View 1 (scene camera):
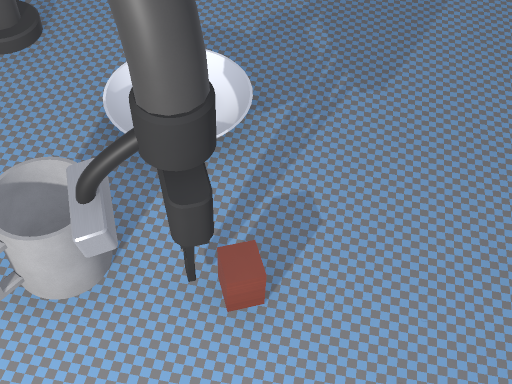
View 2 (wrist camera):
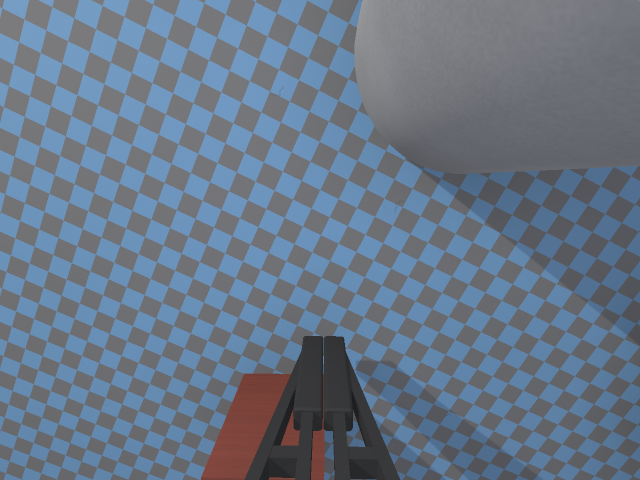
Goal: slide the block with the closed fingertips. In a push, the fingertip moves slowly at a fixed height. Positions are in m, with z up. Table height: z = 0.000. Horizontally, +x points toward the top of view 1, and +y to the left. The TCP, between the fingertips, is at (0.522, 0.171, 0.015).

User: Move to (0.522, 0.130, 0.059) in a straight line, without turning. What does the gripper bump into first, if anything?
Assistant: The block
